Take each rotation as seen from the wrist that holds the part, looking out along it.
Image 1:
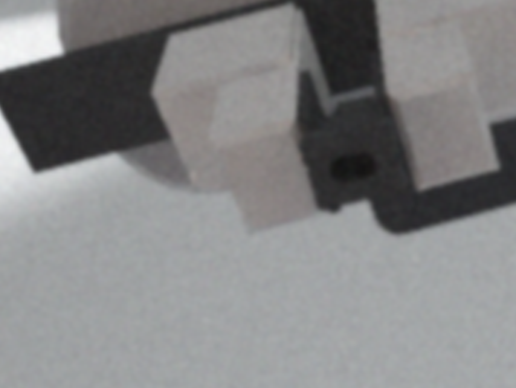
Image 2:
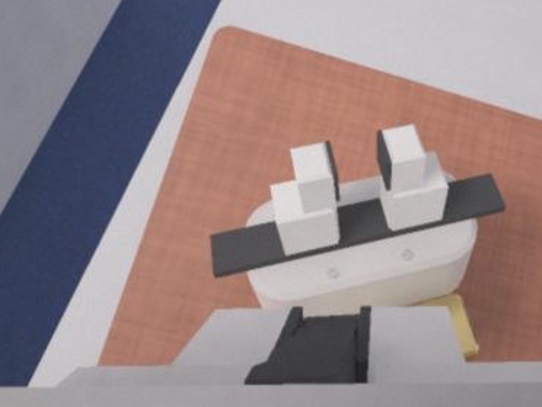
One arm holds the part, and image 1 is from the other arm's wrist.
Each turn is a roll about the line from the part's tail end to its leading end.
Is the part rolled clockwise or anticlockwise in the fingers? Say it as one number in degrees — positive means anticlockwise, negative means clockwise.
2
